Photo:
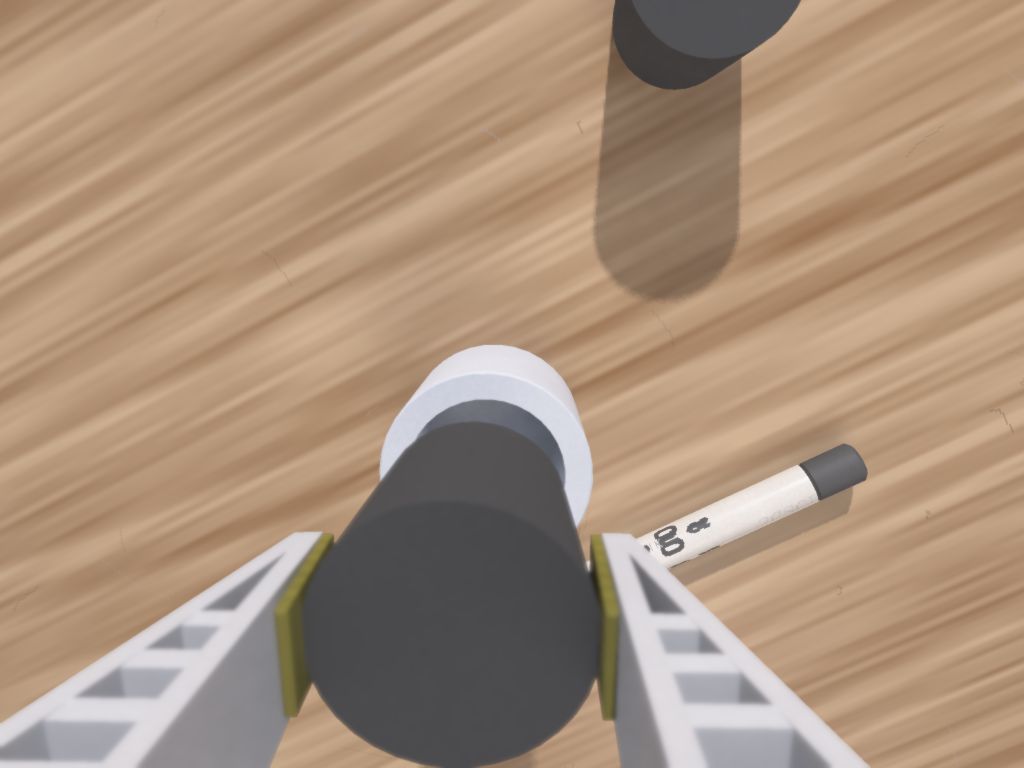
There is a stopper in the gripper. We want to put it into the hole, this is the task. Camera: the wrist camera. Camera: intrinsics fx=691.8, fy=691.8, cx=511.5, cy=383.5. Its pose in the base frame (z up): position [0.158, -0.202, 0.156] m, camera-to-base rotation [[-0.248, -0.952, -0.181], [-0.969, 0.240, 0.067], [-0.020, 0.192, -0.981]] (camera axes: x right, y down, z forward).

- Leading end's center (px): (474, 510)
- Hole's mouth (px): (485, 477)
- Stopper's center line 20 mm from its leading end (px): (463, 570)
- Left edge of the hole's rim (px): (407, 462)
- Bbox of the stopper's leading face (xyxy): [382, 421, 566, 592]
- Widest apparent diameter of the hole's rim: 159 px
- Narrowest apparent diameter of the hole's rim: 151 px
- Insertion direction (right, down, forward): [0.02, -0.19, 0.98]
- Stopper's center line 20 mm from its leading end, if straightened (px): (463, 563)
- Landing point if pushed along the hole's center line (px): (484, 457)

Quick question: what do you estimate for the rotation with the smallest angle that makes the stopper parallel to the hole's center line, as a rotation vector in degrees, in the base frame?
[1, 3, 0]

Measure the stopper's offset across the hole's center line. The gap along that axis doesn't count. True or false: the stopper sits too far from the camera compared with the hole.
False

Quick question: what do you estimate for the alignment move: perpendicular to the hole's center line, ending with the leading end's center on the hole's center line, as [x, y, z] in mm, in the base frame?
[-4.3, 0.9, 0.0]

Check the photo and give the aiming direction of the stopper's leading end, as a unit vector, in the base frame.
[0.05, -0.01, -1.00]

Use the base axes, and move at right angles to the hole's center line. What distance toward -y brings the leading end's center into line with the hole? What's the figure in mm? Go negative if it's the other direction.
-0.9

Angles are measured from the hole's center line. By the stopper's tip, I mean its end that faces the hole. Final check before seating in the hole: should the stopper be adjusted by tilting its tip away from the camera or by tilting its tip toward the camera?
It should be adjusted by tilting its tip 3° away from the camera.

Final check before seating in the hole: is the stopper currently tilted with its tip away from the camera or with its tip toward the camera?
It is tilted with its tip 3° toward the camera.
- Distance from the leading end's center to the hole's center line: 4.4 mm
